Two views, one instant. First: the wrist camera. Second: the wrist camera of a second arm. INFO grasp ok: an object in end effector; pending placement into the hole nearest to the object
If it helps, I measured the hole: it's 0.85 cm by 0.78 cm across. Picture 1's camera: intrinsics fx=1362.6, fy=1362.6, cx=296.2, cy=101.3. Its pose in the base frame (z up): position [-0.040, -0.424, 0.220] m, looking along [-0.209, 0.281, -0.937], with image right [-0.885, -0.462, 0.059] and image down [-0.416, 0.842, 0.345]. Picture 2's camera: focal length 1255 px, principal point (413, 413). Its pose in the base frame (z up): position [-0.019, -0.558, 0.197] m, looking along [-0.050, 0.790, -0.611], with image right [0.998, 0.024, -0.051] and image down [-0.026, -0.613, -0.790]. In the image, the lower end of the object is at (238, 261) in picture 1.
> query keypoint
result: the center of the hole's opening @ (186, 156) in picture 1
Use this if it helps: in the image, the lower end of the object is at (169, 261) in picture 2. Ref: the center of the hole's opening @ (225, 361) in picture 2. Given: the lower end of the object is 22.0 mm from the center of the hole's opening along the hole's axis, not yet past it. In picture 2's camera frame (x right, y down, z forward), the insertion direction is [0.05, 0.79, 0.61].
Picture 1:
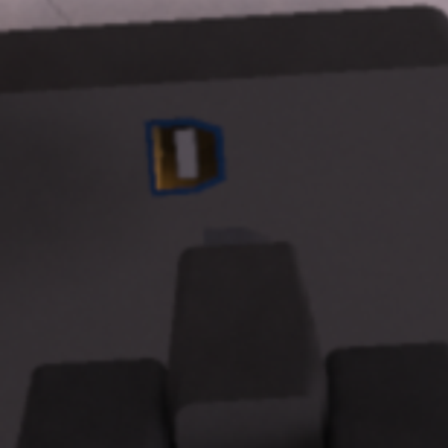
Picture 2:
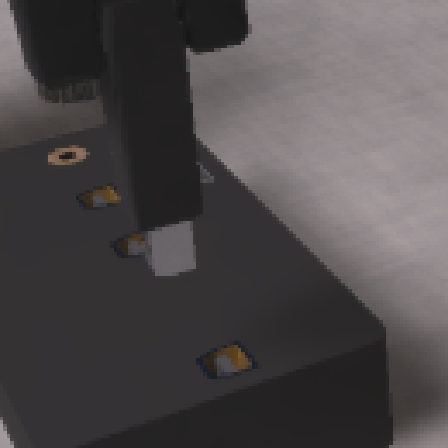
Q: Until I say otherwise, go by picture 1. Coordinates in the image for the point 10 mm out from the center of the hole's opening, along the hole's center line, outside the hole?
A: (184, 188)
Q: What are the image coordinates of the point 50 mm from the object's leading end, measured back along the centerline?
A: (249, 439)
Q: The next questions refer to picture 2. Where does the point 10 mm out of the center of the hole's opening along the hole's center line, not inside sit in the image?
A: (218, 317)
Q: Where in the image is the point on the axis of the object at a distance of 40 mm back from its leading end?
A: (141, 66)
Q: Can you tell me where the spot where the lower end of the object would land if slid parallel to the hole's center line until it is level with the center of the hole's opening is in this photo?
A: (189, 361)
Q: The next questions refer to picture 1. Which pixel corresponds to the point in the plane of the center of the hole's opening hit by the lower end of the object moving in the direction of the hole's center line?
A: (235, 182)
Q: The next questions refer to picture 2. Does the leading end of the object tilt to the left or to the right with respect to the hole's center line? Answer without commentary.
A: Left
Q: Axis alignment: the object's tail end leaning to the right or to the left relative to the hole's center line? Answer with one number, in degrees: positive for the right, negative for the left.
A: 2
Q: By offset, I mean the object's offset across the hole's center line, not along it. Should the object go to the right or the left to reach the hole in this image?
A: The right
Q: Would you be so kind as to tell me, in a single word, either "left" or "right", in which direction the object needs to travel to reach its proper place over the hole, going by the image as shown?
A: right
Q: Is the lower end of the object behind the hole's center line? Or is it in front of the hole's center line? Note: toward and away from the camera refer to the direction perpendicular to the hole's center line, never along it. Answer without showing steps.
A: Behind
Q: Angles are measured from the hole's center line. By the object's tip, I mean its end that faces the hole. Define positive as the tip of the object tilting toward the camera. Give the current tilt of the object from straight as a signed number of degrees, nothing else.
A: -11
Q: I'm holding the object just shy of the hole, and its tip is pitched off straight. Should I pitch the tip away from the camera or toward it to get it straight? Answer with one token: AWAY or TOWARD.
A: TOWARD
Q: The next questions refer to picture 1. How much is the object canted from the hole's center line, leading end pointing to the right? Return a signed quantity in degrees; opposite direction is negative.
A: 0
